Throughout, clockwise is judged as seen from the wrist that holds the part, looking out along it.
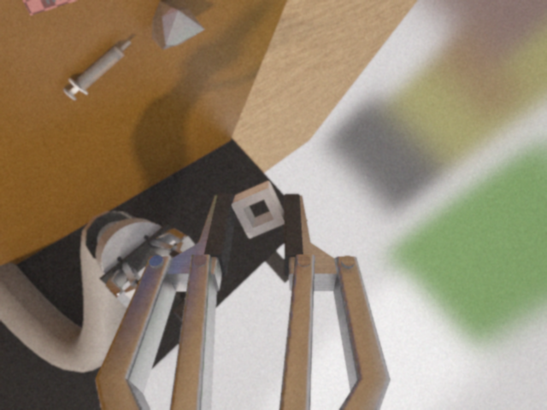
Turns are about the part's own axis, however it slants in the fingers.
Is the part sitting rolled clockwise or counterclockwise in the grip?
counterclockwise
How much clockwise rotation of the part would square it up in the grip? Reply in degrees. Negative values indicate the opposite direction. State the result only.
24
